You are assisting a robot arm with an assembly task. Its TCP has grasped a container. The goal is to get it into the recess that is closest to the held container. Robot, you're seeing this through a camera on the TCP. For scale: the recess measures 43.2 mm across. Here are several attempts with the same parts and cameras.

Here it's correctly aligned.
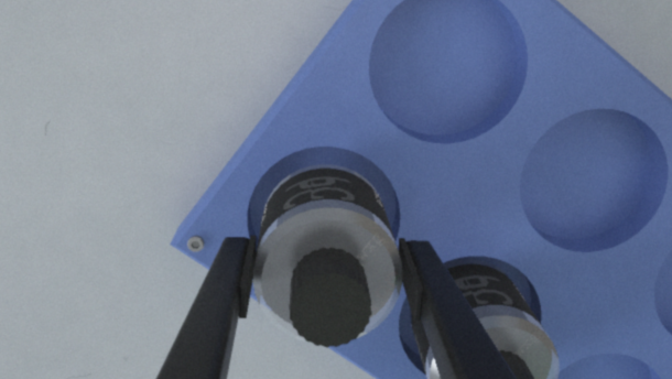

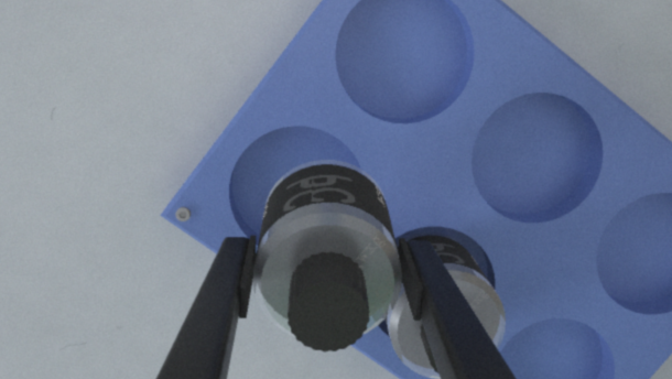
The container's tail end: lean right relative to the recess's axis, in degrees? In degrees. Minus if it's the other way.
-2
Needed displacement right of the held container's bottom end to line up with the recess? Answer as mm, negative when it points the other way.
-8.3
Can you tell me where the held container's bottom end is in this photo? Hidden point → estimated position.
(326,213)
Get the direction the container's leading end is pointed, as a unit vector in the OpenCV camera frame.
[-0.04, -0.31, 0.95]

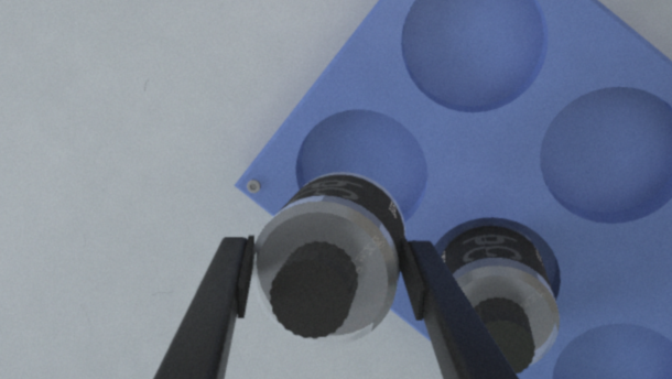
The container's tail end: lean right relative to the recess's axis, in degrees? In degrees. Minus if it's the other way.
-2
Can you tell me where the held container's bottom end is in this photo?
(345,230)
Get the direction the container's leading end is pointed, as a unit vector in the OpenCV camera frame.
[0.16, -0.12, 0.98]

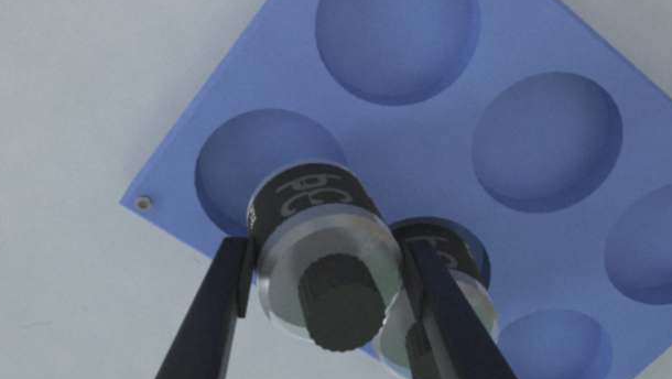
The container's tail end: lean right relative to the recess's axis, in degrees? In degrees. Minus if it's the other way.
10
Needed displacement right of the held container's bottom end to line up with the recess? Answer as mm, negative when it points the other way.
-10.3
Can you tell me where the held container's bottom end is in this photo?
(307,211)
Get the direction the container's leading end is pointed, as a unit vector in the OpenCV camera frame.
[-0.23, -0.33, 0.92]

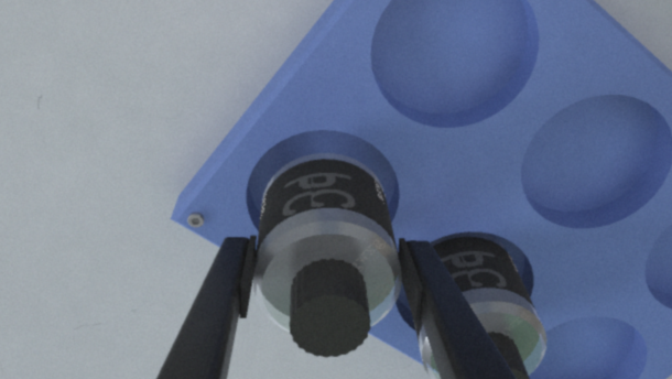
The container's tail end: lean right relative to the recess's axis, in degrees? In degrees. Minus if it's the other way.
0
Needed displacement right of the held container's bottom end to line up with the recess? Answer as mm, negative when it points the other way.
-0.2
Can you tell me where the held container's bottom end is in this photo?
(324,203)
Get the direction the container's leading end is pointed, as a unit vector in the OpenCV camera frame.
[-0.06, -0.42, 0.91]

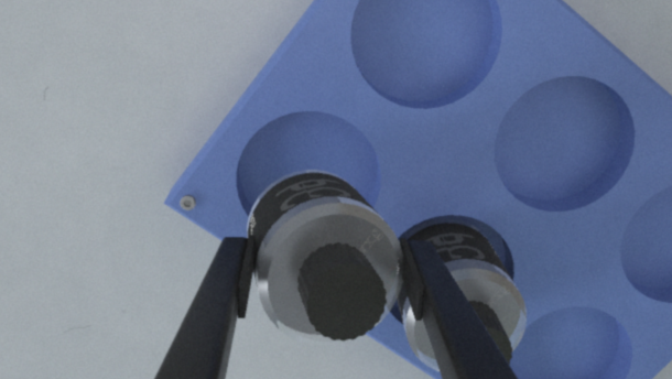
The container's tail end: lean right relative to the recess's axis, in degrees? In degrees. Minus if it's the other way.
10
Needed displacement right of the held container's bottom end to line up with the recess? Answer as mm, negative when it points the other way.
0.6
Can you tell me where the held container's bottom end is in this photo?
(307,227)
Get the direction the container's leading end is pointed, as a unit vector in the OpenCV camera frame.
[-0.23, -0.16, 0.96]

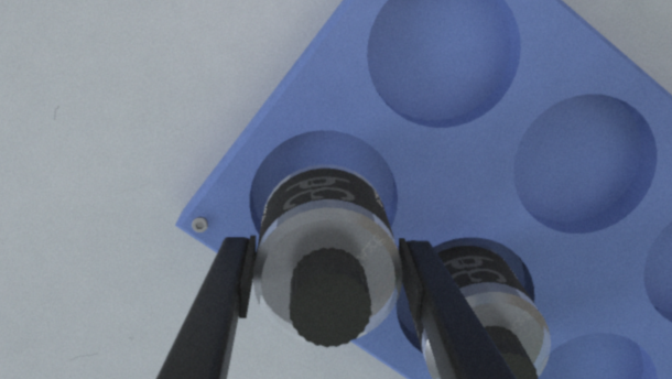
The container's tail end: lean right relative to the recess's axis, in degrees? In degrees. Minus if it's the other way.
0
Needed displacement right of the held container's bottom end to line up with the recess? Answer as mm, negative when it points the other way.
0.3
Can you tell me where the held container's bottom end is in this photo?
(324,220)
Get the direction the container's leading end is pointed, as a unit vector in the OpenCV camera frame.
[-0.06, -0.23, 0.97]

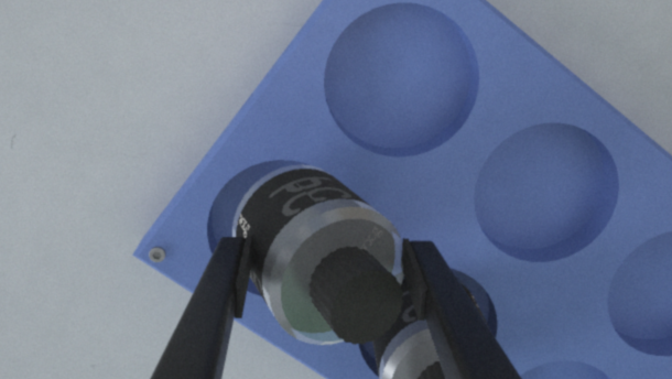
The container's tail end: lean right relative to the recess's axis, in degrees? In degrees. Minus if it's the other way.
21
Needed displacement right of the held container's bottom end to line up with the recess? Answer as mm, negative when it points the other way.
-2.1
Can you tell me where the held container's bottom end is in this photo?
(291,221)
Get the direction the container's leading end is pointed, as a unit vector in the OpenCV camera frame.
[-0.41, -0.23, 0.88]
